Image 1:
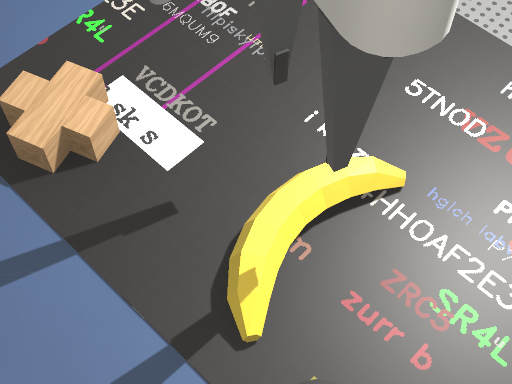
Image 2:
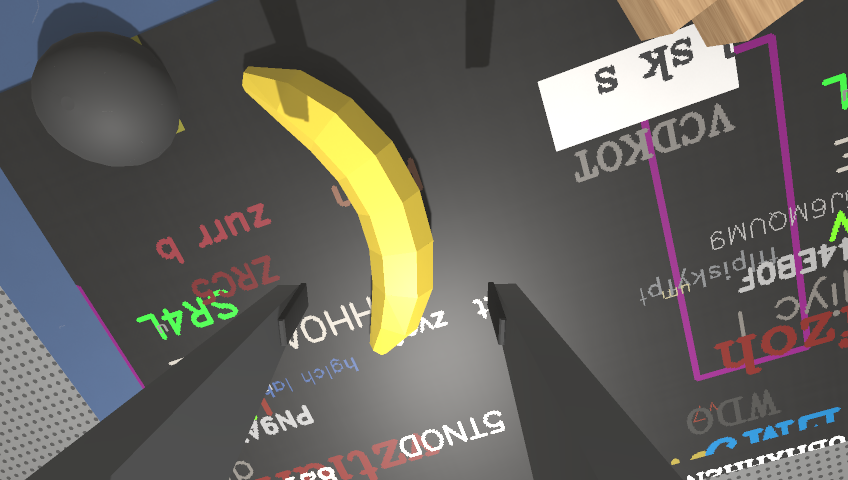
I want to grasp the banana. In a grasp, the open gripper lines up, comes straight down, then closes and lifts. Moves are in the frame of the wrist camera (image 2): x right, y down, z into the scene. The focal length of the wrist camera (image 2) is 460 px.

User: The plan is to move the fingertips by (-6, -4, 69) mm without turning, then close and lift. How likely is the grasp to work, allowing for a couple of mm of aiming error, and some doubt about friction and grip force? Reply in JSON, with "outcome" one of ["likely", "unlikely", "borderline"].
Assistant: {"outcome": "borderline"}

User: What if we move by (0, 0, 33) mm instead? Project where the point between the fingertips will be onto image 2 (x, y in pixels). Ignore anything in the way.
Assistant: (402, 284)

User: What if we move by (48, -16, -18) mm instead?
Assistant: (556, 248)

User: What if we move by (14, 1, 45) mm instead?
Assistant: (435, 283)

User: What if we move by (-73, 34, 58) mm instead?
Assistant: (245, 352)
